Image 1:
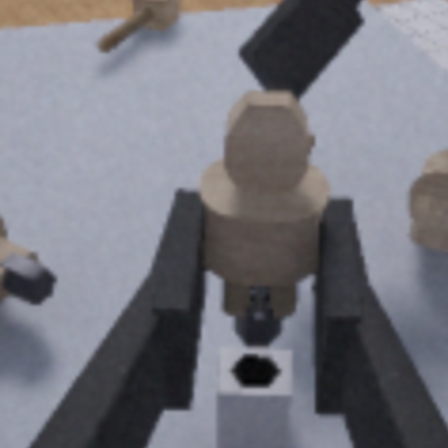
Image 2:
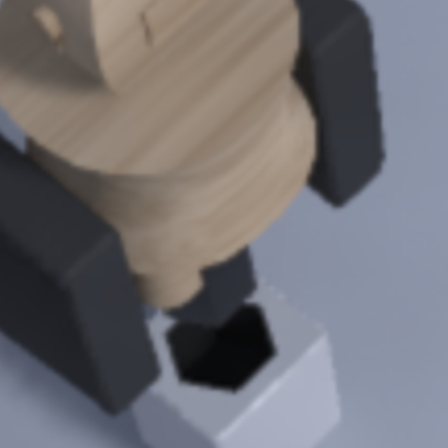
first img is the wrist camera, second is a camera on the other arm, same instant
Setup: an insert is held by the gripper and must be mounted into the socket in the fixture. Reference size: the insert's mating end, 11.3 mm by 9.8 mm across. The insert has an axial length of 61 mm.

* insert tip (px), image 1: (257, 335)
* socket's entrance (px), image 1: (255, 371)
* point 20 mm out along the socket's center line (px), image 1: (258, 307)
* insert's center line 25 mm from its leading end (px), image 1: (261, 248)
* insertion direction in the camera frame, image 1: [-0.09, 0.81, 0.58]
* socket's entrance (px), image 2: (220, 343)
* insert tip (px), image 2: (205, 287)
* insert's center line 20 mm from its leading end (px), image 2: (177, 177)
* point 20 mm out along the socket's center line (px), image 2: (195, 244)
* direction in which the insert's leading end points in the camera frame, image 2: [0.01, 0.35, 0.94]
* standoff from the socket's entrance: 12 mm
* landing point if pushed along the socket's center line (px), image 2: (220, 343)
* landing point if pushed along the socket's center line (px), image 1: (255, 371)
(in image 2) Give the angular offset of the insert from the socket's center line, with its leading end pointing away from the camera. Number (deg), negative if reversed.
0
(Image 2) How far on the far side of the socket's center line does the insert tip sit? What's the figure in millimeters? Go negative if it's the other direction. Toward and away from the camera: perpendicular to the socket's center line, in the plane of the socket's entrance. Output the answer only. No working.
0
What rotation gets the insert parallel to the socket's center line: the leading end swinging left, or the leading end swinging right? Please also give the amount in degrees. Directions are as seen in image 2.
0°
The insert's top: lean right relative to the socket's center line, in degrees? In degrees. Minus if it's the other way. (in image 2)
0
